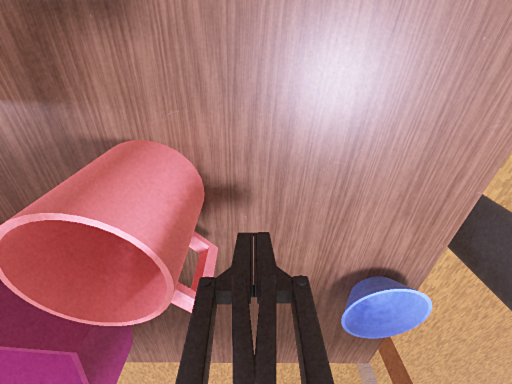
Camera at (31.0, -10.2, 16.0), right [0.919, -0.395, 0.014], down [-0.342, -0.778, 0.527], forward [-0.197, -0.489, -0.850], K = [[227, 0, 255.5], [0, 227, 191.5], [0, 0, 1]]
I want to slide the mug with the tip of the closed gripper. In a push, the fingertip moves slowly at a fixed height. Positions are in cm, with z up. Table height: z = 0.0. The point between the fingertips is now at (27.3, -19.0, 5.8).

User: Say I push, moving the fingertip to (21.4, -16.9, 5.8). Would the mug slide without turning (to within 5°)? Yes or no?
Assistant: Yes

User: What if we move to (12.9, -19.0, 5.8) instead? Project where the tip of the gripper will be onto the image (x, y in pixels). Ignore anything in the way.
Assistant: (71, 298)

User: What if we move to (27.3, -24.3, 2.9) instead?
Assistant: (279, 256)
